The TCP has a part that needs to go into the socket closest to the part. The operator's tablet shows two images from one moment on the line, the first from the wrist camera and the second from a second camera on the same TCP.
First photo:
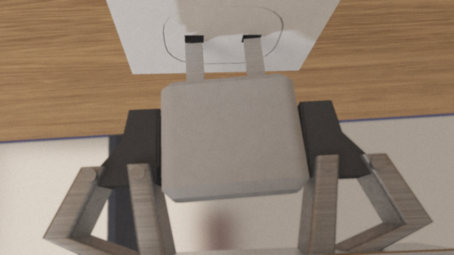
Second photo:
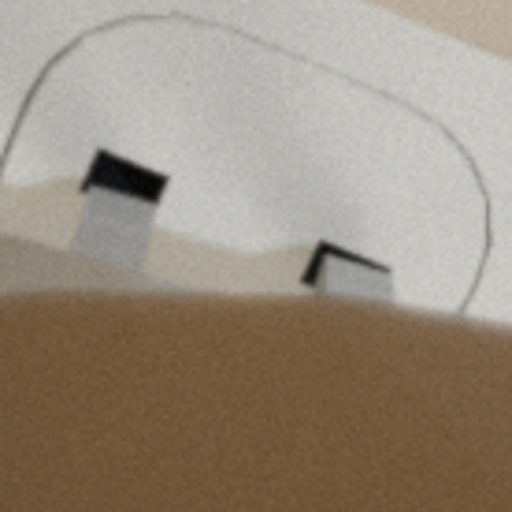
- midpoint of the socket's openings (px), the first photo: x=223, y=38
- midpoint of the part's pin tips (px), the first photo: x=222, y=43
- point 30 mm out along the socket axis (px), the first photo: x=229, y=110
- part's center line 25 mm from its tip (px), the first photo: x=228, y=102
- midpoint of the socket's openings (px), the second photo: x=235, y=230
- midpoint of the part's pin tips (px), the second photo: x=235, y=245
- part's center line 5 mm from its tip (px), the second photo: x=232, y=276
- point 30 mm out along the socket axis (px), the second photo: x=211, y=457
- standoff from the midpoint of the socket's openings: 2.1 mm
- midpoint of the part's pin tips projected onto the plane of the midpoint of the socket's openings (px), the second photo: x=236, y=233
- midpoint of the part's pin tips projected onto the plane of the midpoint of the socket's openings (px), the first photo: x=222, y=38
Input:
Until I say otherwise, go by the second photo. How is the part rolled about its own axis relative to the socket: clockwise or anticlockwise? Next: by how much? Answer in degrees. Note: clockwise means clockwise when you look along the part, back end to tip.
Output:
7° anticlockwise
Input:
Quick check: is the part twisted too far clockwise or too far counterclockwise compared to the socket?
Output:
counterclockwise
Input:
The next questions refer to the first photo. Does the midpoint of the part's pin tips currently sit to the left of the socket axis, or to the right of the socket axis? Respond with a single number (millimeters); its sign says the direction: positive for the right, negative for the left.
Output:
-0.2
